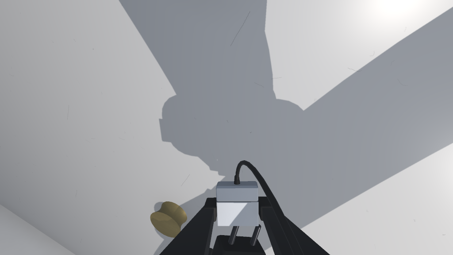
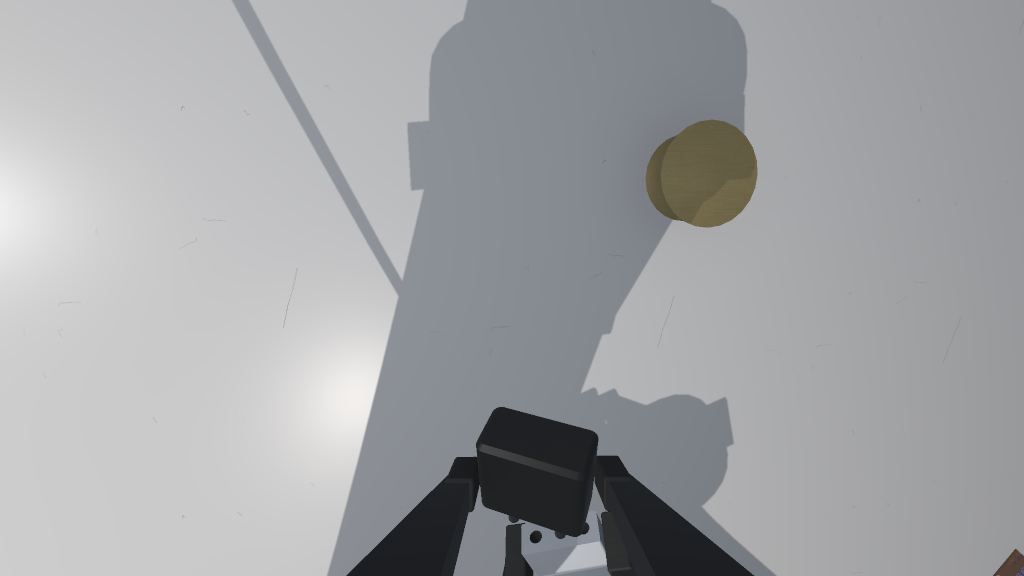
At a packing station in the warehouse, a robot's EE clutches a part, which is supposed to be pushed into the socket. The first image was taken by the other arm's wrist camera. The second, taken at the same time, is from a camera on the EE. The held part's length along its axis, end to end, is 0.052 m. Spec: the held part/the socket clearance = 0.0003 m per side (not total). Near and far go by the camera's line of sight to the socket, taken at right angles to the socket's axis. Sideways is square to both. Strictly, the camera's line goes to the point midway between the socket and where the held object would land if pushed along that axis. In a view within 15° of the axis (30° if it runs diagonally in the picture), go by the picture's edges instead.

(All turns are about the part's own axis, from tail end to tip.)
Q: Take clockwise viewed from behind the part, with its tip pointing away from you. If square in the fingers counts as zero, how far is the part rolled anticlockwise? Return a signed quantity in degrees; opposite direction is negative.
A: -20

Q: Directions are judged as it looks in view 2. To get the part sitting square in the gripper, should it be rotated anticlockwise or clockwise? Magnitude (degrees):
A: Anticlockwise, 20 degrees

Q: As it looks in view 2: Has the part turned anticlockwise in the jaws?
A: No

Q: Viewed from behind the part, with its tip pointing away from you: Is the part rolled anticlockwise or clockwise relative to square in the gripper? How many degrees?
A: Clockwise, 20 degrees
